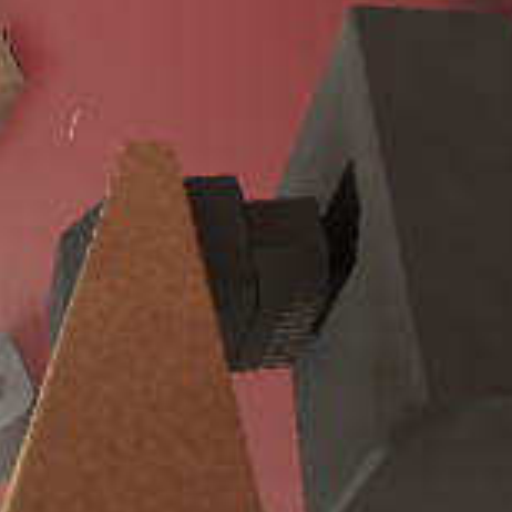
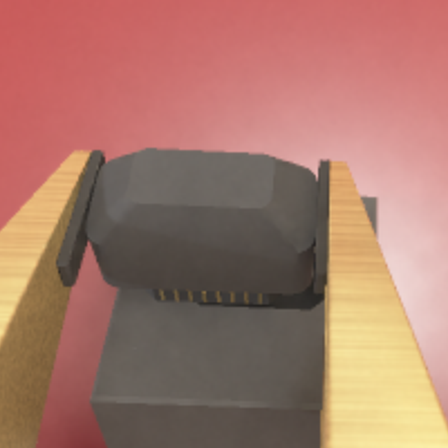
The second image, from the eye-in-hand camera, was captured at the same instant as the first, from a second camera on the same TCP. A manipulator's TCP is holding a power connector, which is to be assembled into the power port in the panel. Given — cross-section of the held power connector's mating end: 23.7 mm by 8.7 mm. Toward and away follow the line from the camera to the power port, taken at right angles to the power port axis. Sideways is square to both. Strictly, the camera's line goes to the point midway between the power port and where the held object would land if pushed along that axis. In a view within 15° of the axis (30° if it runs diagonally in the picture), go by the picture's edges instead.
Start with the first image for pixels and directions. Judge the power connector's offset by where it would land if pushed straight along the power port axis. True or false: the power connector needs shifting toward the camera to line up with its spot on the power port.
True
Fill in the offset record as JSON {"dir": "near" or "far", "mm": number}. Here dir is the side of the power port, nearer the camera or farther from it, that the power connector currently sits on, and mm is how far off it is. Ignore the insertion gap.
{"dir": "far", "mm": 5.4}
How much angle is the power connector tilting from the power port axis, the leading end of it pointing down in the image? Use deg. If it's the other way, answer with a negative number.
-5
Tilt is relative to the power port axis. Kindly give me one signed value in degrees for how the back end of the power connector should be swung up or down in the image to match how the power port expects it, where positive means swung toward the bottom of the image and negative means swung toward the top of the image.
-5°
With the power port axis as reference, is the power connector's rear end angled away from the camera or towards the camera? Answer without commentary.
Towards
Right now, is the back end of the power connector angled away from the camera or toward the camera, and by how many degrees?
Toward the camera, 3 degrees
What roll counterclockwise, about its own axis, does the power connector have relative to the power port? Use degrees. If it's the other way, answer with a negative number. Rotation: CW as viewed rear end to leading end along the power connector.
1
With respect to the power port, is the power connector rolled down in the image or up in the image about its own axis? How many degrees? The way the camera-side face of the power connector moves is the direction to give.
1° up
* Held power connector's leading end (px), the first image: x=300, y=291
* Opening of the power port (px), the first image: x=329, y=257
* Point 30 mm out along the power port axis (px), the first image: x=42, y=250
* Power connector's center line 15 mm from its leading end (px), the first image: x=165, y=303
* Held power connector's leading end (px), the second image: x=215, y=277
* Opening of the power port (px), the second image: x=258, y=281
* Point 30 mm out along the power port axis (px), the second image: x=253, y=150
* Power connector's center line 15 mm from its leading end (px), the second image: x=208, y=225
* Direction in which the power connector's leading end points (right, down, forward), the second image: [-0.09, 0.59, 0.80]
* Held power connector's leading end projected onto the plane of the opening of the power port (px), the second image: x=216, y=283
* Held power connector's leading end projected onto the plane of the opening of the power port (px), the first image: x=316, y=291
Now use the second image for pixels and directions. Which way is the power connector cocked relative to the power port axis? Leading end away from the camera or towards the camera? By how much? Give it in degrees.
6° away
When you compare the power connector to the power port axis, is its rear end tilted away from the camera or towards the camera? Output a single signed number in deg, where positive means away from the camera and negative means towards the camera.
-6
